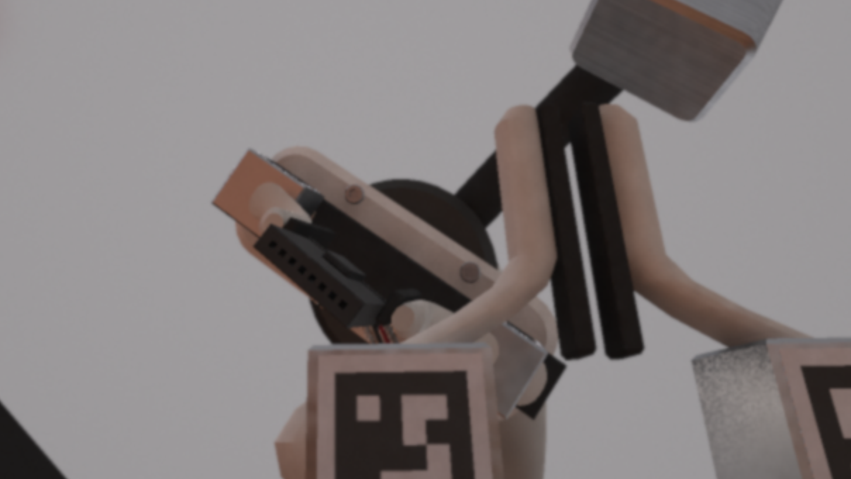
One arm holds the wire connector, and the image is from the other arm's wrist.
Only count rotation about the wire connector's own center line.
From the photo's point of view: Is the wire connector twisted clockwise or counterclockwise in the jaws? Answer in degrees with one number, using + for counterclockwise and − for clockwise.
-4

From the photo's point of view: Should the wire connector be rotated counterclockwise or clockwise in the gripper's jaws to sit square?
counterclockwise

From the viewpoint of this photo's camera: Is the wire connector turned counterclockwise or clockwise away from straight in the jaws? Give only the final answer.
clockwise
